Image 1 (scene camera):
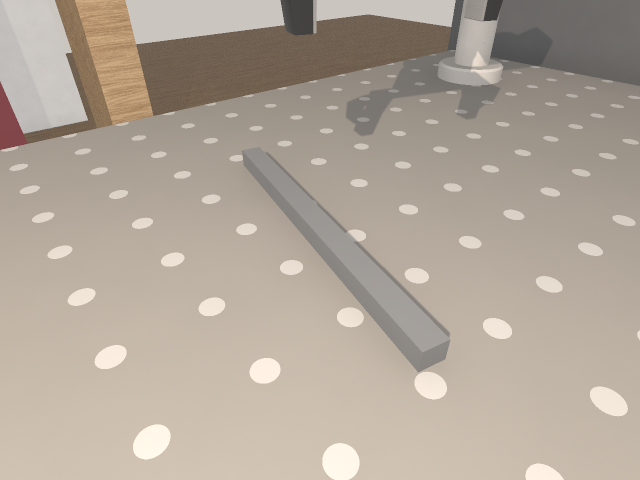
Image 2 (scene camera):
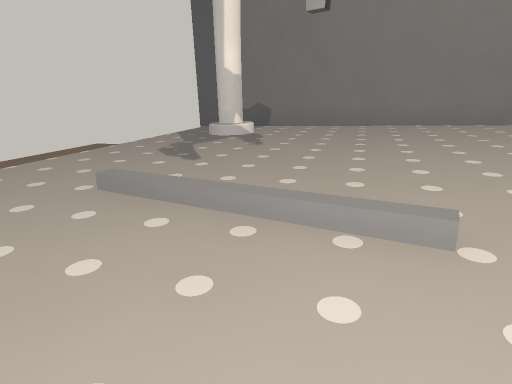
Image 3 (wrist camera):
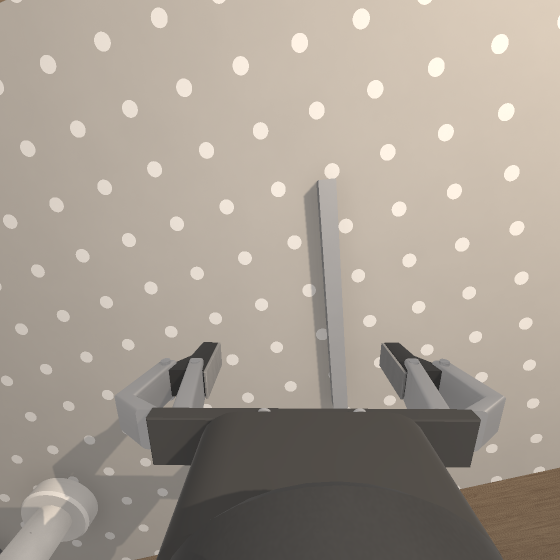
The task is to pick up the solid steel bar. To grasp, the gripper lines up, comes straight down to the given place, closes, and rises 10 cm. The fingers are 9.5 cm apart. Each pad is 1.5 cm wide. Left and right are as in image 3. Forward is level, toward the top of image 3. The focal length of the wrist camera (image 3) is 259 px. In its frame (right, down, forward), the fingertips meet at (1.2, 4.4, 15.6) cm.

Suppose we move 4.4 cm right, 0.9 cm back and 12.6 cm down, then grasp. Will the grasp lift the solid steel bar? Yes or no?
Yes

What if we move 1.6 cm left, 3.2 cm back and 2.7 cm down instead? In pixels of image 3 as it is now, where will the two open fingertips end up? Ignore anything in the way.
(210, 372) and (340, 373)

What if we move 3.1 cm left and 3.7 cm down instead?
(191, 327) and (319, 327)

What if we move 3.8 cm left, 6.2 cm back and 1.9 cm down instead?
(180, 414) and (309, 415)

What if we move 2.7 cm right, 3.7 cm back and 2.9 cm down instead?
(269, 377) and (397, 378)
